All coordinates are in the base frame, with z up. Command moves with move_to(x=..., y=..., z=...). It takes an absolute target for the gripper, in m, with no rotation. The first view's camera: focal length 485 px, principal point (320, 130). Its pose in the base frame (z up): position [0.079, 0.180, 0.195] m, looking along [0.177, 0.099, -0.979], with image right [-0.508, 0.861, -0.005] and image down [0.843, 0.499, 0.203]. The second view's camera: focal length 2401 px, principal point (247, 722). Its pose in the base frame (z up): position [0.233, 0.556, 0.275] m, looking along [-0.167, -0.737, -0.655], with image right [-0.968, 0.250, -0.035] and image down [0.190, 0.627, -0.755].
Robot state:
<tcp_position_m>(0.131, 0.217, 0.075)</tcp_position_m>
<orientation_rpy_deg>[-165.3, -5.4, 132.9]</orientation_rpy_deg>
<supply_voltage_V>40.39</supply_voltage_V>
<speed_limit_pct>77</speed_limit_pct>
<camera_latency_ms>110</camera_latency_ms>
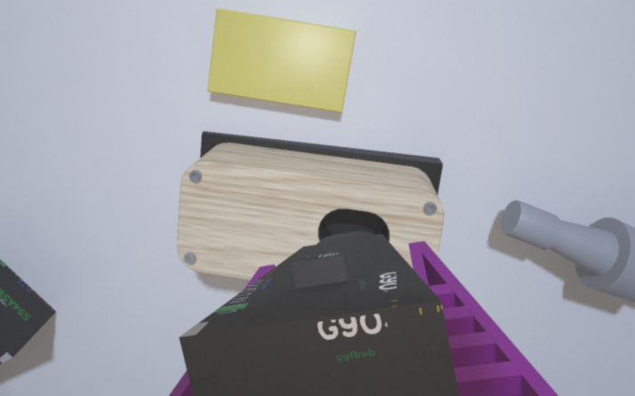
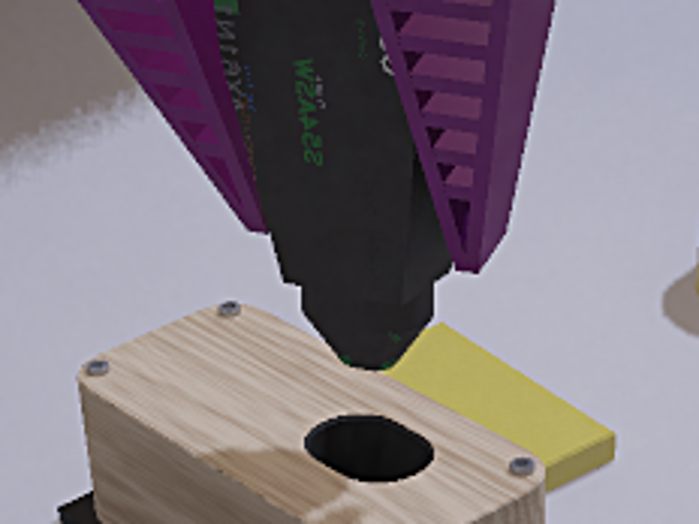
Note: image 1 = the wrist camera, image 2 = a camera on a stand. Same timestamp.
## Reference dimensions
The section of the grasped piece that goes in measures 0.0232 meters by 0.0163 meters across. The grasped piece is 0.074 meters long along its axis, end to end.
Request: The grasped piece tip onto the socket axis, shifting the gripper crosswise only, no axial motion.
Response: move_to(x=0.132, y=0.219, z=0.075)
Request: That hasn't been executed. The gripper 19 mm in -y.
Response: move_to(x=0.131, y=0.198, z=0.075)
